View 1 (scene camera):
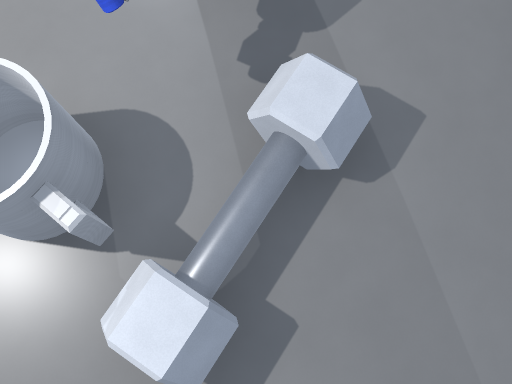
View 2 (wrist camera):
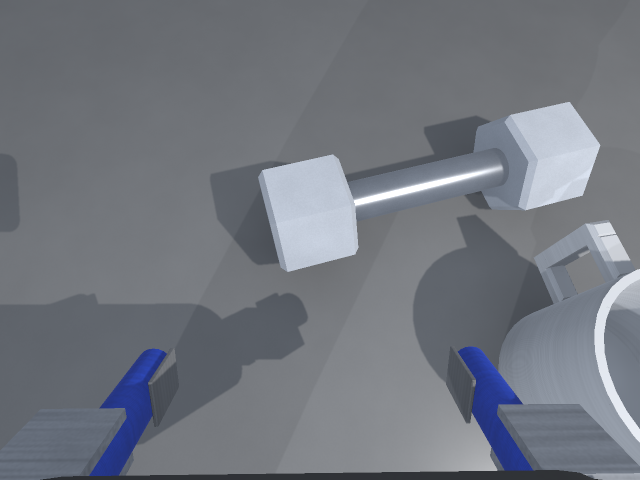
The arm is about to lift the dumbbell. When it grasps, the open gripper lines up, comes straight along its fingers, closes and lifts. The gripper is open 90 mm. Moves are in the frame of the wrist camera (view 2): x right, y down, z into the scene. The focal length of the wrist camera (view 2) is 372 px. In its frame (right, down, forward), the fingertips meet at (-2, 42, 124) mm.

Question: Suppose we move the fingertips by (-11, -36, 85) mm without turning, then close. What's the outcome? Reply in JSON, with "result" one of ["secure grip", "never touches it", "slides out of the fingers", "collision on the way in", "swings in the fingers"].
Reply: {"result": "slides out of the fingers"}

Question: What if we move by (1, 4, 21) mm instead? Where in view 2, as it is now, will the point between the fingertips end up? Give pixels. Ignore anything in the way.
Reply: (318, 357)

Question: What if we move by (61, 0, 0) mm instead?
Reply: (498, 366)

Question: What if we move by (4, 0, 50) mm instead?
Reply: (324, 330)
